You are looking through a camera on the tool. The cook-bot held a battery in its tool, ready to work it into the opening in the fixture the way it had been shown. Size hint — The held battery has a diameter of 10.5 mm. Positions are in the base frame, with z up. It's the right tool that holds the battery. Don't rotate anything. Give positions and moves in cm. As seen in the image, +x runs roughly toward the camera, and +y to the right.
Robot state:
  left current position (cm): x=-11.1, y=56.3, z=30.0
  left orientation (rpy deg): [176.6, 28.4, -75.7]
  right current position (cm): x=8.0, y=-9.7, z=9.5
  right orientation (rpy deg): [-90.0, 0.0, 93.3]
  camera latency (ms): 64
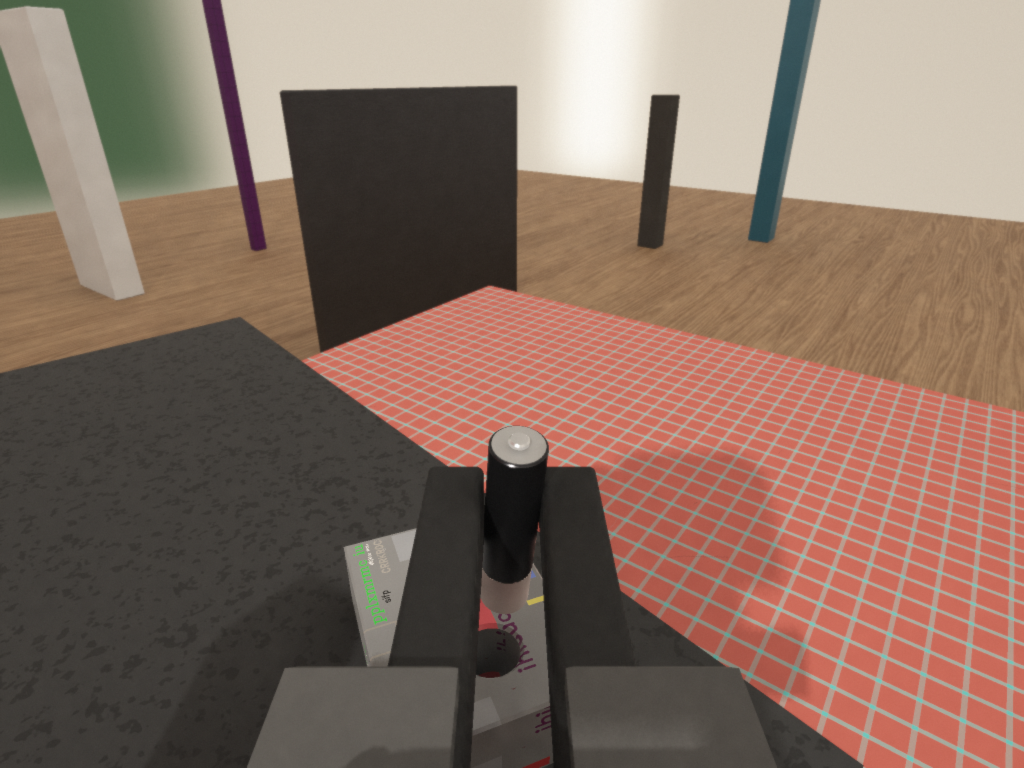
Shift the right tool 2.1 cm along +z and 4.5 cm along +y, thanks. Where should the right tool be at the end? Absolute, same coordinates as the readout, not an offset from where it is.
x=8.0, y=-5.2, z=11.6
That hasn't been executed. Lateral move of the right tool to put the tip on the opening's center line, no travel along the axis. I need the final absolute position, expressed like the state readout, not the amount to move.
x=8.3, y=-10.0, z=9.5
